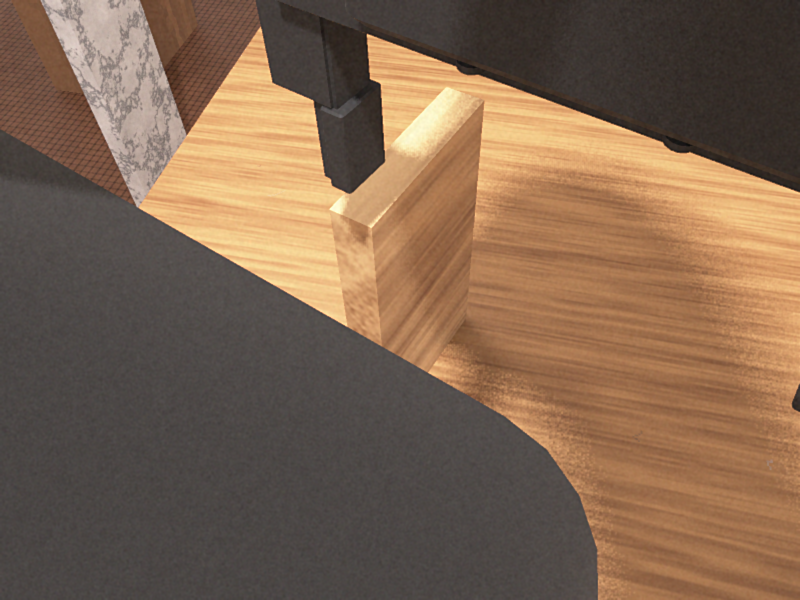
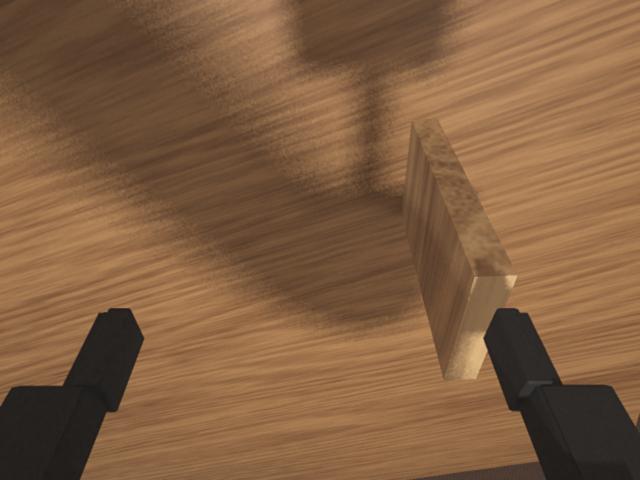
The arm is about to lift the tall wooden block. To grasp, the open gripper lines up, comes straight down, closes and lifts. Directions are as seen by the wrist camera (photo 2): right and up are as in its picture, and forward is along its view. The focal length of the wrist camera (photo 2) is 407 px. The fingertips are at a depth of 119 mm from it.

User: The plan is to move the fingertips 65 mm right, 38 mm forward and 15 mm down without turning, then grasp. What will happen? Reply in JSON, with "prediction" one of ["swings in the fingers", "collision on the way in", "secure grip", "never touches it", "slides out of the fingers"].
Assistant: {"prediction": "never touches it"}
